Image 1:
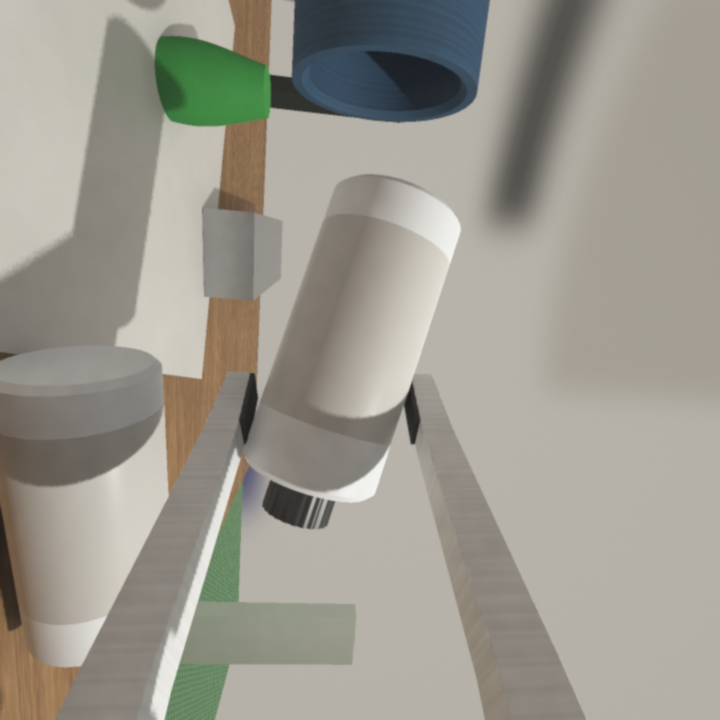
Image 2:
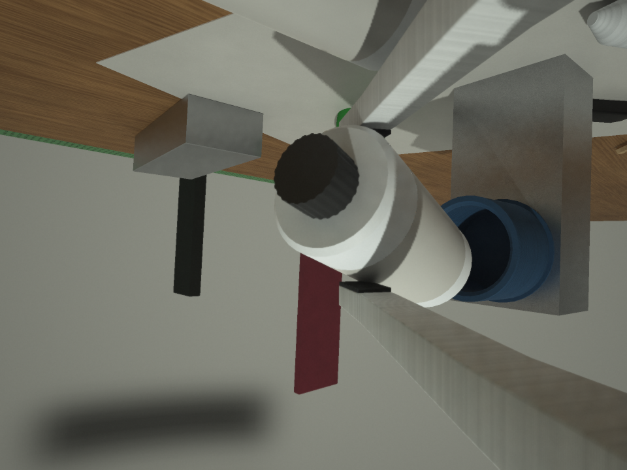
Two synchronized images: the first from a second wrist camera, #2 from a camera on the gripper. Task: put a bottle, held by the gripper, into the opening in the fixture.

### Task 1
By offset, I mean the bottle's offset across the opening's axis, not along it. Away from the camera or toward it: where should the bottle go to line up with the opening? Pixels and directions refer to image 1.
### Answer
Toward it
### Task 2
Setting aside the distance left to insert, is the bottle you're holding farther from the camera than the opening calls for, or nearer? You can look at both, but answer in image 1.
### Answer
Farther
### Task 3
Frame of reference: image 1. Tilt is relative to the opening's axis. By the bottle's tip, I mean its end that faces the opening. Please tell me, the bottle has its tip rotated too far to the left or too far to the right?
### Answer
Too far to the right.
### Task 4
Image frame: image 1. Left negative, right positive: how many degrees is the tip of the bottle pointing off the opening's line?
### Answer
13°
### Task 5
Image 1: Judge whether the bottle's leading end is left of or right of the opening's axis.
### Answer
Right
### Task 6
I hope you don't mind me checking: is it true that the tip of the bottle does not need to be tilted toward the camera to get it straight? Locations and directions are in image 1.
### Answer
No
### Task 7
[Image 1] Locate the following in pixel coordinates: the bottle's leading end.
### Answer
(397, 209)
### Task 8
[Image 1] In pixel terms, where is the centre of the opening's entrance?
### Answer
(383, 91)
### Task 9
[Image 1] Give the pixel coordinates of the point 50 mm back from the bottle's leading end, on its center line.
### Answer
(348, 356)
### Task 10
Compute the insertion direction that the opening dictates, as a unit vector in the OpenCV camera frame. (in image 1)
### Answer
[0.08, -0.97, -0.24]
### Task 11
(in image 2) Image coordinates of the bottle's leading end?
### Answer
(425, 262)
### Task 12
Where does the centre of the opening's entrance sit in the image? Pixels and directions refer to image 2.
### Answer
(464, 248)
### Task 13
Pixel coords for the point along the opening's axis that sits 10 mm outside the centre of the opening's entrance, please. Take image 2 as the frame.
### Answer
(453, 247)
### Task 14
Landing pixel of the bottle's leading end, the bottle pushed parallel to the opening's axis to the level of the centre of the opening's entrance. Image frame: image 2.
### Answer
(463, 263)
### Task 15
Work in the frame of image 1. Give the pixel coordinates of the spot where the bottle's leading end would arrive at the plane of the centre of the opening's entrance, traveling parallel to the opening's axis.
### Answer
(409, 95)
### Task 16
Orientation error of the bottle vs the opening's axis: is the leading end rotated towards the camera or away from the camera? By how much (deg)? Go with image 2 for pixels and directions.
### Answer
Away, 16°
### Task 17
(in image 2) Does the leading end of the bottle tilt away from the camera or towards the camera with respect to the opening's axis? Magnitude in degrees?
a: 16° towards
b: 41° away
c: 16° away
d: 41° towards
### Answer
c
